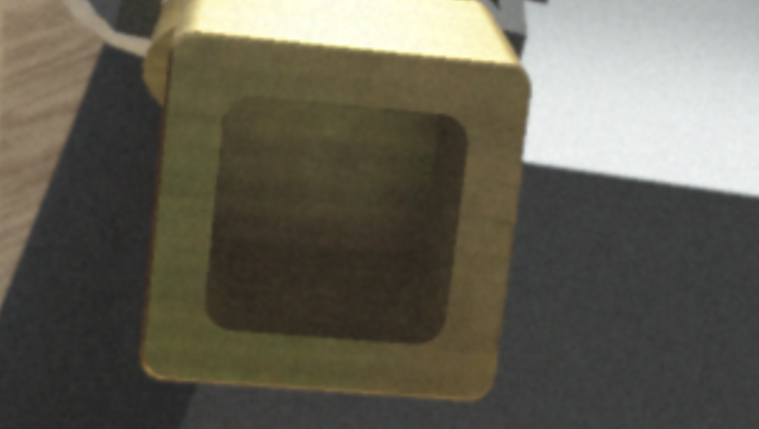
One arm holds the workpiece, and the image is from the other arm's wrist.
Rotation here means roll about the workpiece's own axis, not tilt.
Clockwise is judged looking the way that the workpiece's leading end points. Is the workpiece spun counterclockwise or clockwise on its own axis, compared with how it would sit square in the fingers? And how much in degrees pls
7° clockwise
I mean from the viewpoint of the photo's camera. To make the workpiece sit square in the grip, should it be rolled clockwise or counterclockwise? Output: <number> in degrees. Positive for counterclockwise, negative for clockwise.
-7
